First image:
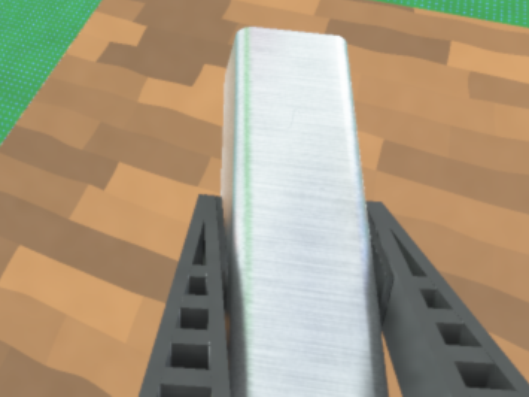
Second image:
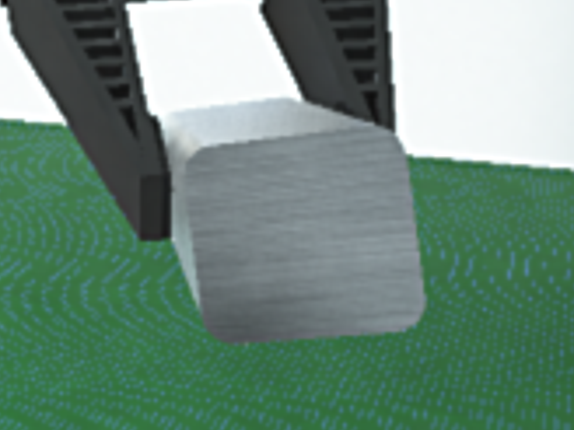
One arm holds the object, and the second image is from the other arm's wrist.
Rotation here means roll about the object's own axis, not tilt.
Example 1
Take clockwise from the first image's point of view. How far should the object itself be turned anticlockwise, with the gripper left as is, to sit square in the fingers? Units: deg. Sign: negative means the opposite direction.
4
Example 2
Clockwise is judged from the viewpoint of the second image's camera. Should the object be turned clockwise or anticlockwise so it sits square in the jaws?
Clockwise
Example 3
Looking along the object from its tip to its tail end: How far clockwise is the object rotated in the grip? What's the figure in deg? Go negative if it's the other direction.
-4
